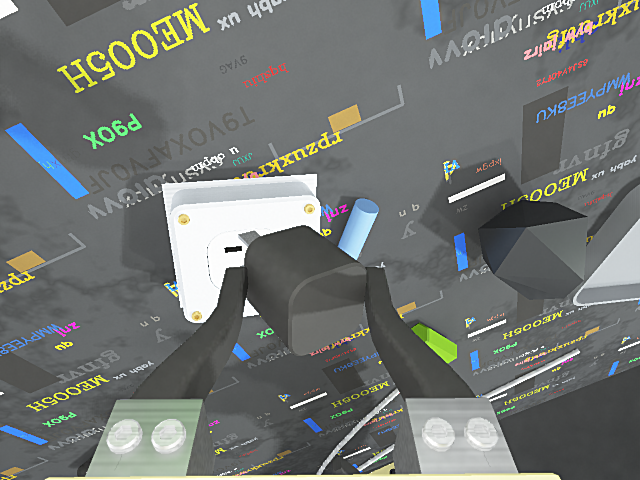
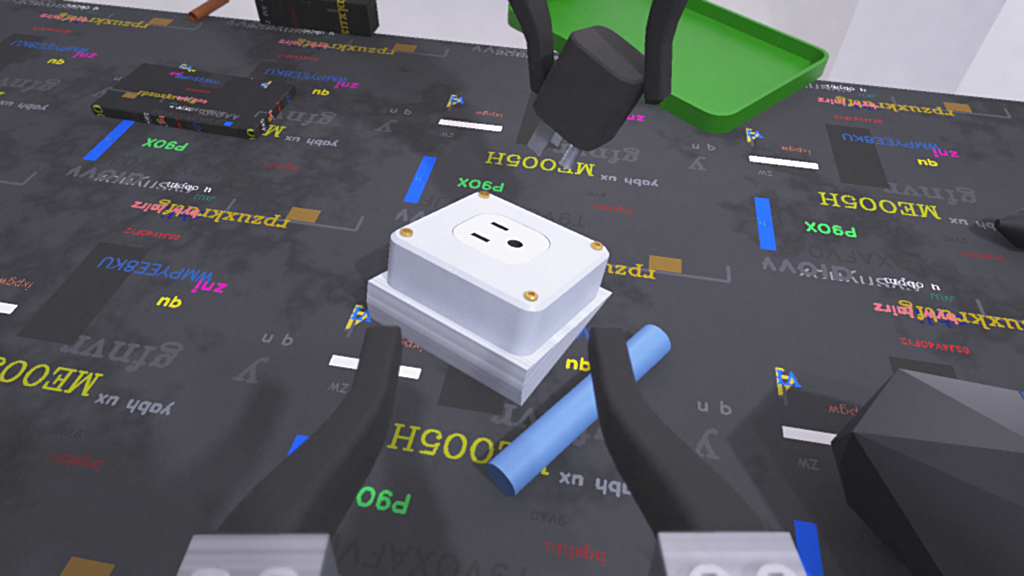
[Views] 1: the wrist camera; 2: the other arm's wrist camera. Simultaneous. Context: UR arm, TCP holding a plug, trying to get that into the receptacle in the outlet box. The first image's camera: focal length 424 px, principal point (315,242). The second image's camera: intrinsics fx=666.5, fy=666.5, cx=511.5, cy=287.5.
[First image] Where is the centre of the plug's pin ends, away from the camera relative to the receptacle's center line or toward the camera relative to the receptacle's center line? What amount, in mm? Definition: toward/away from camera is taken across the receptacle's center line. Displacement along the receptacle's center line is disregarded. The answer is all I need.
toward, 20.5 mm
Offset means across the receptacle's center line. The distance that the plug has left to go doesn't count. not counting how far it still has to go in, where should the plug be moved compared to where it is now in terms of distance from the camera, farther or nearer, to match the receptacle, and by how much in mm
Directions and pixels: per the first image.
farther, 20.5 mm
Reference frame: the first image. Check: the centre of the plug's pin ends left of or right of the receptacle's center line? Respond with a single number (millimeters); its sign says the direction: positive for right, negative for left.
6.6
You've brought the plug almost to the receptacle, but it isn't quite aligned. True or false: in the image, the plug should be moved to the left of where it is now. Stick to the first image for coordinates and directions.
True
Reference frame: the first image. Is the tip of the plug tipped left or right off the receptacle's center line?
left
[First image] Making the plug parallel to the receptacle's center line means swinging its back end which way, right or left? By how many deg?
left, 18 degrees
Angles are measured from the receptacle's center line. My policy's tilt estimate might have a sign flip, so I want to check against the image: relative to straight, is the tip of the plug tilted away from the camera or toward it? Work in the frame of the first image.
The tip is tilted toward the camera.
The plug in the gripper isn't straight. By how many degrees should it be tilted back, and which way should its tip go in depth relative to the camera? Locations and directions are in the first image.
6°, tip away from the camera
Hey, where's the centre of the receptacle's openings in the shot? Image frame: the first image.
(246,260)
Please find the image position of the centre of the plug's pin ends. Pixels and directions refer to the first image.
(259,245)
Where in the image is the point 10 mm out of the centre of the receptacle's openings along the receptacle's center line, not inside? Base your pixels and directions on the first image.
(248,272)
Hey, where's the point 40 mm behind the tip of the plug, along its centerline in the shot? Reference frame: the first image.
(322,304)
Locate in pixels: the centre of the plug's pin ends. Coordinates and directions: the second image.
(553,155)
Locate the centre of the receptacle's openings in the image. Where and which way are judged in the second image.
(501,237)
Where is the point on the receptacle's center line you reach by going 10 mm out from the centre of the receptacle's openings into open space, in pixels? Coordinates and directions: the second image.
(506,212)
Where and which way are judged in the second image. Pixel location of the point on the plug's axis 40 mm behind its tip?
(609,62)
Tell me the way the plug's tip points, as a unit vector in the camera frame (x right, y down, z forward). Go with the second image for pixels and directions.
[-0.42, 0.62, 0.66]
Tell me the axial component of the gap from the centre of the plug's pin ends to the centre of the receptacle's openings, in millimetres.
27.8 mm
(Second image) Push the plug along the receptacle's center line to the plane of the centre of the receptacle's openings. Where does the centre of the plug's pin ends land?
(538,222)
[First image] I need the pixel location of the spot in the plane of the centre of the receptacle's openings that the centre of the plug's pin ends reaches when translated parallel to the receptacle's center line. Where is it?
(250,215)
